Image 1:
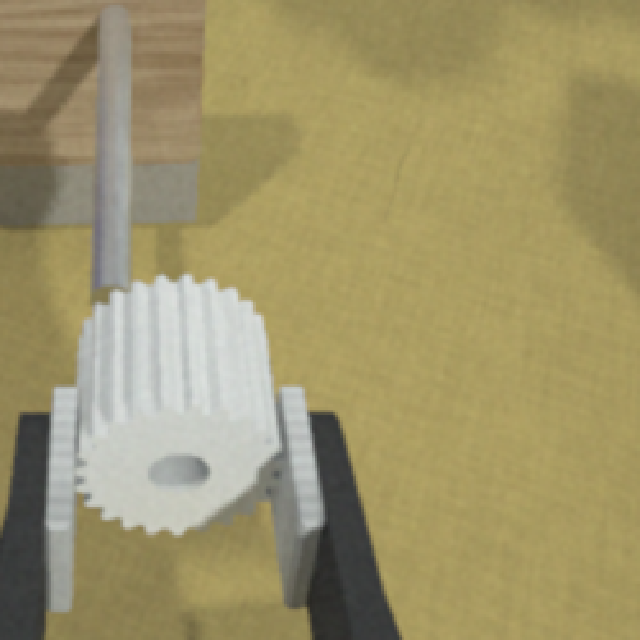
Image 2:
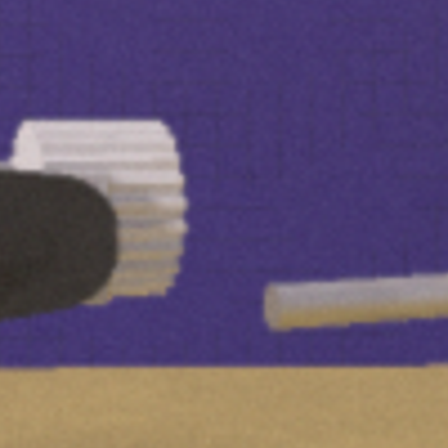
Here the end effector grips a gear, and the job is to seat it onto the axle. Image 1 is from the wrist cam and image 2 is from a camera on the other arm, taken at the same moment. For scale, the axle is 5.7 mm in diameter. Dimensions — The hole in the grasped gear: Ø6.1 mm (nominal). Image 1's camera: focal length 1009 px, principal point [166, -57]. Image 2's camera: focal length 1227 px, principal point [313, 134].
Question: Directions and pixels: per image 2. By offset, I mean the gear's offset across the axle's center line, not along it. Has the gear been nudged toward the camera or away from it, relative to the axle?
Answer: Toward it
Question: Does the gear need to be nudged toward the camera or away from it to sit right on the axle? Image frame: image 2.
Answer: Away from it
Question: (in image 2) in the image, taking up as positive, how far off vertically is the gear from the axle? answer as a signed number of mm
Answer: +13.0 mm
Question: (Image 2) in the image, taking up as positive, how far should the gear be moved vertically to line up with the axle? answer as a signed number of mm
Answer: -13.0 mm
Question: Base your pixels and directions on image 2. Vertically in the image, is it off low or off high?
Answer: High
